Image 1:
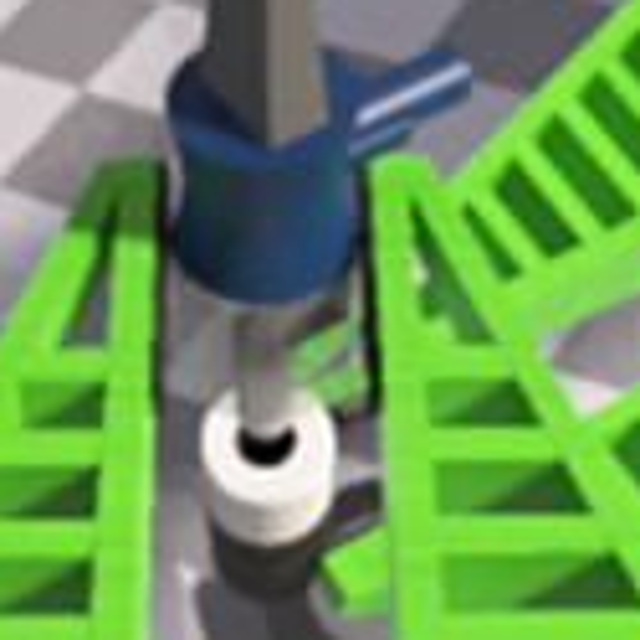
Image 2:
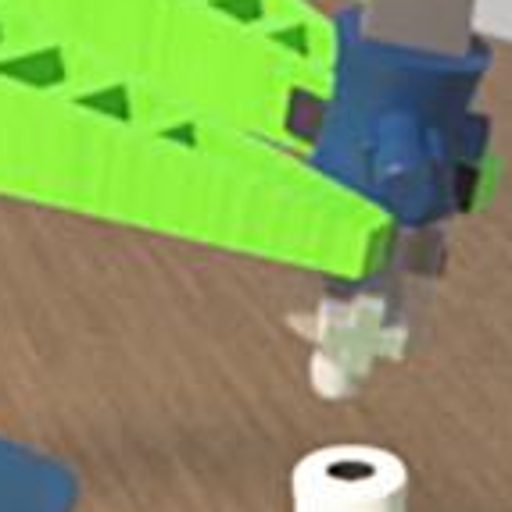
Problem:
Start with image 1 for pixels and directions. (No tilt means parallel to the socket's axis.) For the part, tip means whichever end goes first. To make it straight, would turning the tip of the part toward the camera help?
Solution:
No

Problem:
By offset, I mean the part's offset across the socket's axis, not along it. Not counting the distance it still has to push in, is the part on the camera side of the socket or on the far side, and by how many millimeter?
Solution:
On the camera side, 1.9 mm.

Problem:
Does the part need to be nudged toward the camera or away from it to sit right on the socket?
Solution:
Away from it
